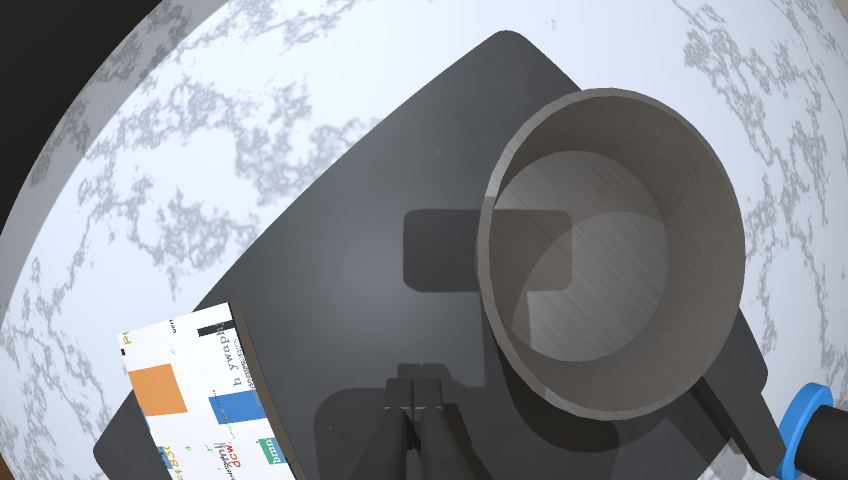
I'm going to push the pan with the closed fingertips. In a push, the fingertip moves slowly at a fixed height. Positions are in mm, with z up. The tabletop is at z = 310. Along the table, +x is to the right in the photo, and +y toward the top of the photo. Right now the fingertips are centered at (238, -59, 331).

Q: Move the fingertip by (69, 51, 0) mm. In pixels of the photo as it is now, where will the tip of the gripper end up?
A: (584, 268)

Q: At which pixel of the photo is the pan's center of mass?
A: (620, 272)

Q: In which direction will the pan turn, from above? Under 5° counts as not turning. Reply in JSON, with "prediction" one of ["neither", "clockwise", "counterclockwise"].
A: {"prediction": "clockwise"}
